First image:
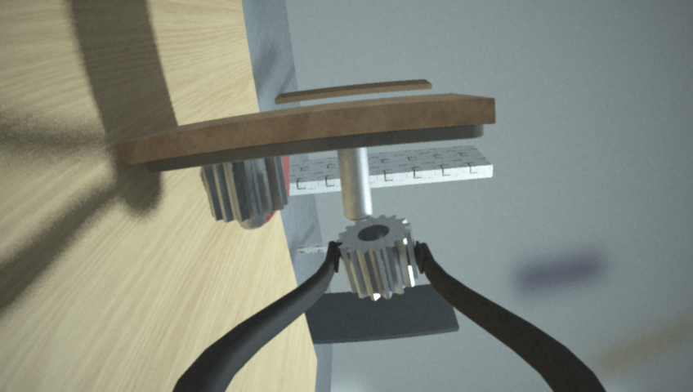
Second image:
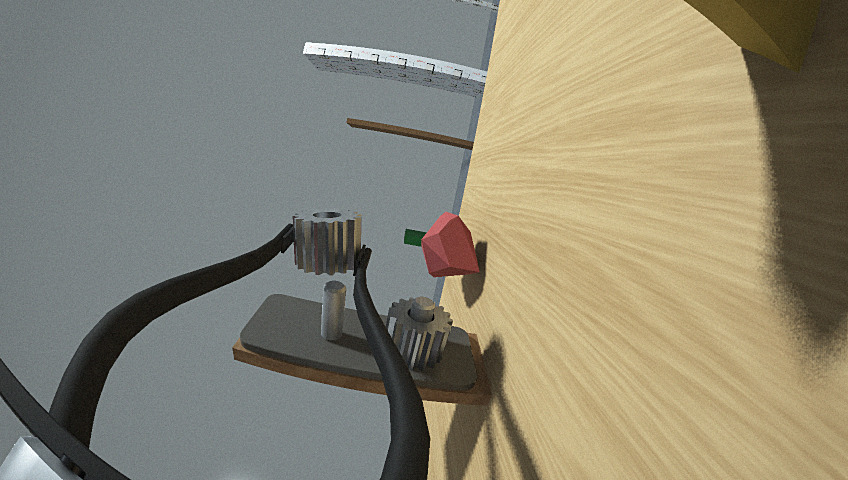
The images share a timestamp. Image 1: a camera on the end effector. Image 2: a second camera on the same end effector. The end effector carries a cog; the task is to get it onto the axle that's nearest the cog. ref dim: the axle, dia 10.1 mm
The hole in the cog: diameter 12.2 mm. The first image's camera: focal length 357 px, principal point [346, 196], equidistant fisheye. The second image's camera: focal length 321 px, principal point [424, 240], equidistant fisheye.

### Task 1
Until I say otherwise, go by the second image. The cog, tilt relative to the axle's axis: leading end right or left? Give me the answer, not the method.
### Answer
right
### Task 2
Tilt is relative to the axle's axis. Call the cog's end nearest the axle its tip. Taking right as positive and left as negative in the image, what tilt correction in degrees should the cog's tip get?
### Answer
-6.5°
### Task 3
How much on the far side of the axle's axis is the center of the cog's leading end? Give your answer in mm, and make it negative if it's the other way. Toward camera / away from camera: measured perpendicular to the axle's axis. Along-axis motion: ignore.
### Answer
+4.4
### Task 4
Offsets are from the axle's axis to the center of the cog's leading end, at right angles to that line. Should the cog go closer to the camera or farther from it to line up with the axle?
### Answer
Closer
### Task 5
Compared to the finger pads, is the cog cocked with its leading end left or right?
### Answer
right
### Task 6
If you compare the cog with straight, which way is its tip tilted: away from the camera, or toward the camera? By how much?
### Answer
Toward the camera, 5.6 degrees
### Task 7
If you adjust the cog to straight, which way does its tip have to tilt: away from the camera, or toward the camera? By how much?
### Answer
Away from the camera, 5.6 degrees
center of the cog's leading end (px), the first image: [373, 232]
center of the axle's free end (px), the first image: [358, 216]
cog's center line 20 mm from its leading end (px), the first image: [383, 275]
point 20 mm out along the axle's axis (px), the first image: [363, 265]
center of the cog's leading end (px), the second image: [328, 262]
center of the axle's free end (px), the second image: [335, 285]
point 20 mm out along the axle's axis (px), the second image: [339, 242]
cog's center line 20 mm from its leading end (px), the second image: [327, 216]
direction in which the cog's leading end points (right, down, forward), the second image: [-0.07, 0.96, 0.28]
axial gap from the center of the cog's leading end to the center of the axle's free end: 8.2 mm
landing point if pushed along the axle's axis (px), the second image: [326, 279]
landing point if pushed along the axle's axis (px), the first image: [371, 212]
